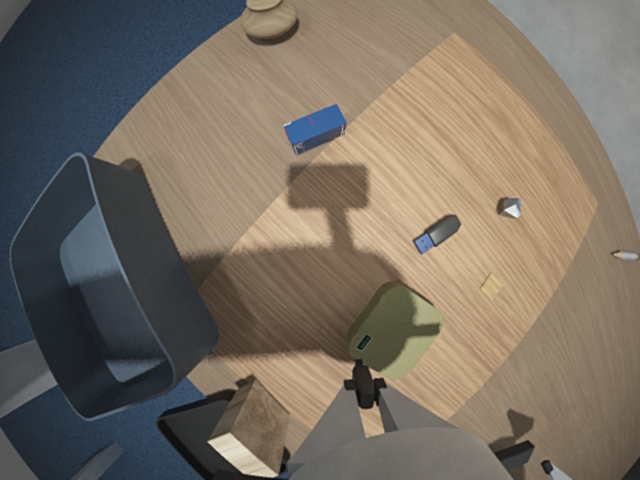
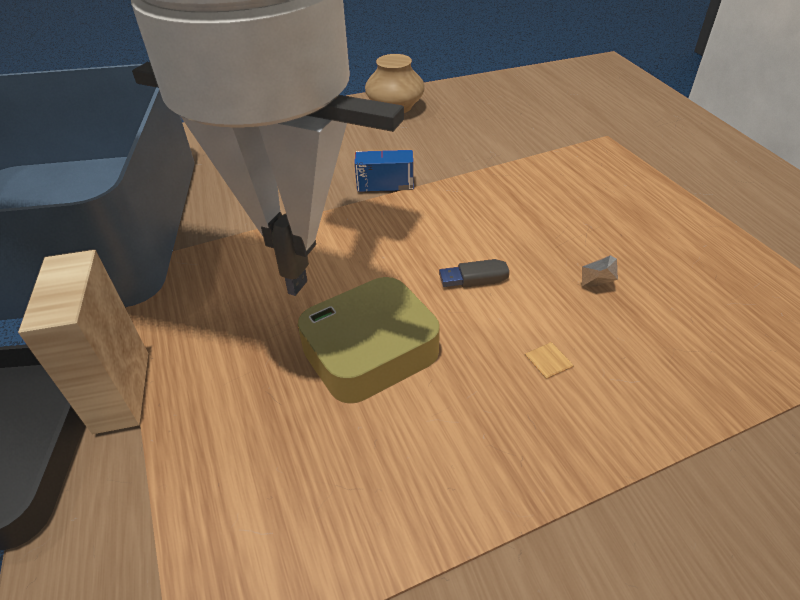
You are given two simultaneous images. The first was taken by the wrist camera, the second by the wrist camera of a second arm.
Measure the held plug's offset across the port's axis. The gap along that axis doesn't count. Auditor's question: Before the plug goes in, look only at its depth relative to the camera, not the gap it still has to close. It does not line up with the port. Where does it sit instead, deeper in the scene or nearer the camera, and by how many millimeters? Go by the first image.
Deeper in the scene, 5.1 mm
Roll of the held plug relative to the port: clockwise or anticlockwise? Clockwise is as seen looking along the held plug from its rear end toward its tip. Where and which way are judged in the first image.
anticlockwise
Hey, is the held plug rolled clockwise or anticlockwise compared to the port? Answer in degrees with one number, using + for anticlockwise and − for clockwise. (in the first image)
+34
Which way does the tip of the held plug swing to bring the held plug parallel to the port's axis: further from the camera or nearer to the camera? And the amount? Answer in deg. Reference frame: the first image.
0°
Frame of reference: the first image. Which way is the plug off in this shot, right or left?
It's off to the left.
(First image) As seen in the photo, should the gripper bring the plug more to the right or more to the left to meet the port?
It should bring it more to the right.
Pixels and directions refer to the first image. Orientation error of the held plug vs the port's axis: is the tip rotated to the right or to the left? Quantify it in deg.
0°
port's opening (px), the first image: (364, 342)
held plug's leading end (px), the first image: (358, 366)
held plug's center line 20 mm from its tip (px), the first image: (362, 382)
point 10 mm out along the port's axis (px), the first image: (365, 348)
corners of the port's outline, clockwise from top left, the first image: (366, 334), (371, 337), (361, 350), (356, 347)
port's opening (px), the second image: (322, 314)
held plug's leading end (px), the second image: (297, 287)
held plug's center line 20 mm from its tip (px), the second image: (291, 256)
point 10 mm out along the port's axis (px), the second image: (320, 301)
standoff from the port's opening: 23.6 mm
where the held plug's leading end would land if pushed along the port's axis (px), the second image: (304, 320)
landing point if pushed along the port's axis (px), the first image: (354, 351)
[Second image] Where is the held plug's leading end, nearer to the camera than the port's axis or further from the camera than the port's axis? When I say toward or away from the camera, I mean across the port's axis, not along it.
nearer
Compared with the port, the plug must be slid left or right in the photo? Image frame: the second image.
Right
